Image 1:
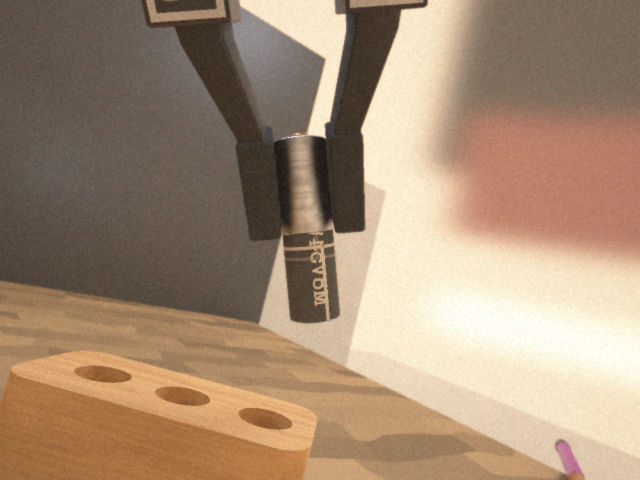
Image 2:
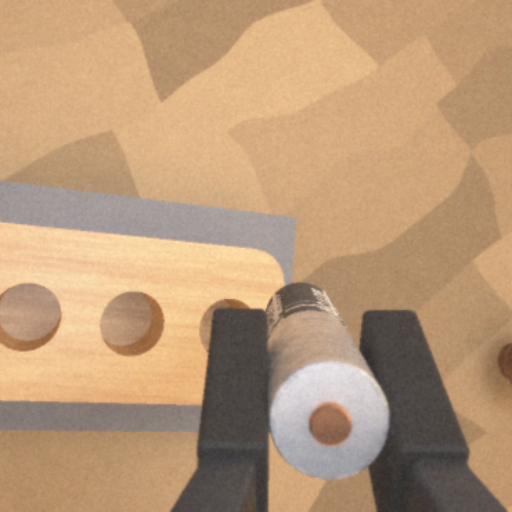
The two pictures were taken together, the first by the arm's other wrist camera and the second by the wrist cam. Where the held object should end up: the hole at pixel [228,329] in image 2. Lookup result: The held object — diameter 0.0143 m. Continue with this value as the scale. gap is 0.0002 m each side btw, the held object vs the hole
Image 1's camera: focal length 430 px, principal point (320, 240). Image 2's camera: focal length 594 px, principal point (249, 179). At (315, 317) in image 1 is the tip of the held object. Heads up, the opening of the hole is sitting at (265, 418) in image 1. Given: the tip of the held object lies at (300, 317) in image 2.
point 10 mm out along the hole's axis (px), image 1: (274, 380)
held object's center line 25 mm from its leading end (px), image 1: (307, 229)
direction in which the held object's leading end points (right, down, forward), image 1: [0.09, 0.99, 0.07]
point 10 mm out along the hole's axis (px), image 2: (241, 333)
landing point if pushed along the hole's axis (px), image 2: (255, 307)
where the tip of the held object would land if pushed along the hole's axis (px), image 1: (290, 418)

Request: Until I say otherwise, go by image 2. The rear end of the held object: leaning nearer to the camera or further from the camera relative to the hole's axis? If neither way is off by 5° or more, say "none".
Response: nearer

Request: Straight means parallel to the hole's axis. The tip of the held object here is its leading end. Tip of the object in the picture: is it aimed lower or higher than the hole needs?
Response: higher

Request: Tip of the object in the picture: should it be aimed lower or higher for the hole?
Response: lower

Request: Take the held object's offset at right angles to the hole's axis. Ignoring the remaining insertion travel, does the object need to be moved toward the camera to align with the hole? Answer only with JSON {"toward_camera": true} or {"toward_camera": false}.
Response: {"toward_camera": true}

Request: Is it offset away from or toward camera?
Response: Away

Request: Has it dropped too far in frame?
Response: No

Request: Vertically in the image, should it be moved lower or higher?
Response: Lower
